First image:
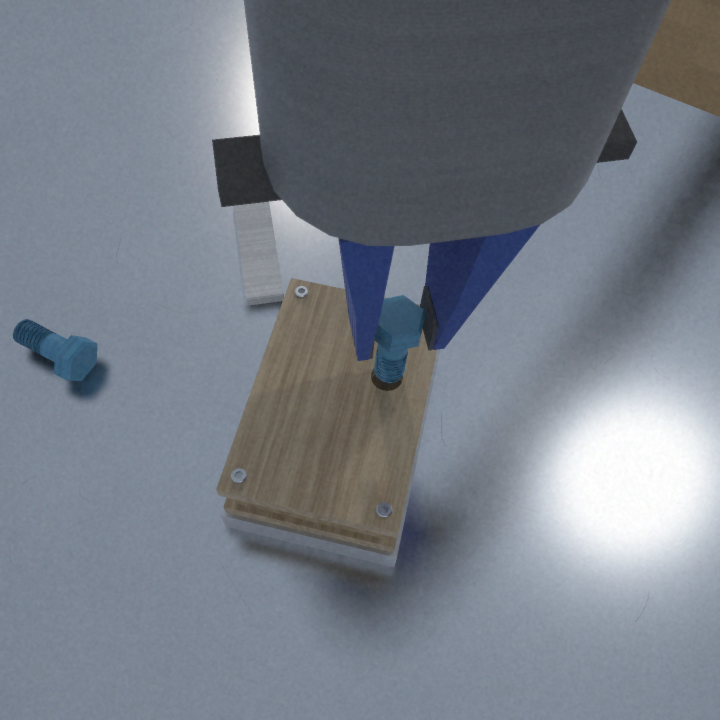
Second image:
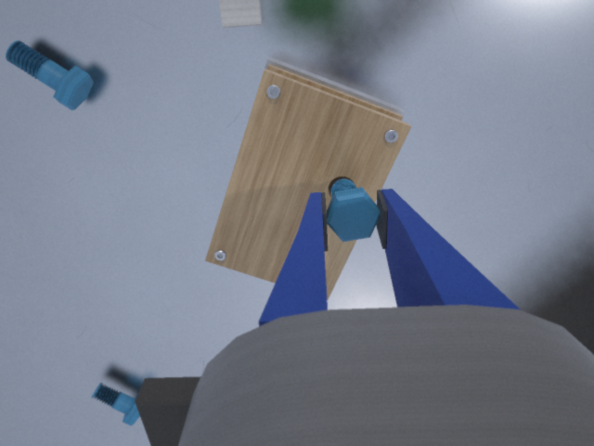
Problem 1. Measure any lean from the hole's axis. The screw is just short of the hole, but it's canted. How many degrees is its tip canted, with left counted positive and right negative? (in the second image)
+3°

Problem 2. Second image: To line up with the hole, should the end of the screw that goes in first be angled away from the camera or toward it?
toward

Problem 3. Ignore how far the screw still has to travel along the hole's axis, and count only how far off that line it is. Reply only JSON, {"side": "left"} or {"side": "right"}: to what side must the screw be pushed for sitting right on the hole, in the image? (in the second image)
{"side": "left"}
